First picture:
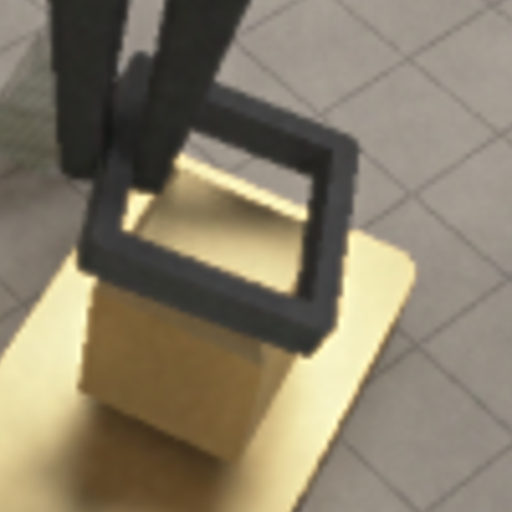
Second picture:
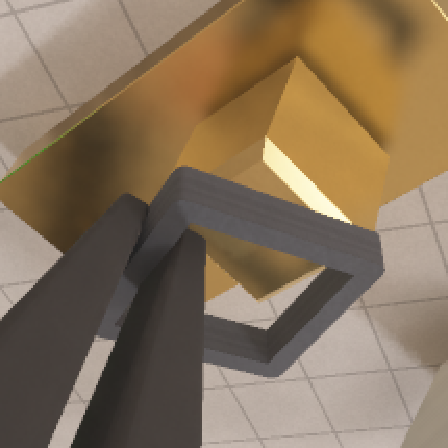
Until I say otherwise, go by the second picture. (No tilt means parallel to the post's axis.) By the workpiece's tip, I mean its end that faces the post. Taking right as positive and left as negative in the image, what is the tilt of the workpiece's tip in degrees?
-16°
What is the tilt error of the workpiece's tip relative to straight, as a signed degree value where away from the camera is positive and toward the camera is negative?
-4°
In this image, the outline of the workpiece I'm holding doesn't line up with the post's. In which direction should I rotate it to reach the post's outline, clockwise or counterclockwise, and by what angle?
Clockwise, 17°.
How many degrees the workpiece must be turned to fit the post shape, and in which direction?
17° clockwise
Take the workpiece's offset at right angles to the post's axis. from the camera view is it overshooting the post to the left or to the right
to the left
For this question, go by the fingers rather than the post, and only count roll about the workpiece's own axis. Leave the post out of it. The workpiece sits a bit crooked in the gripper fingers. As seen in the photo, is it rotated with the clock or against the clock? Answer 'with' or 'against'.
against
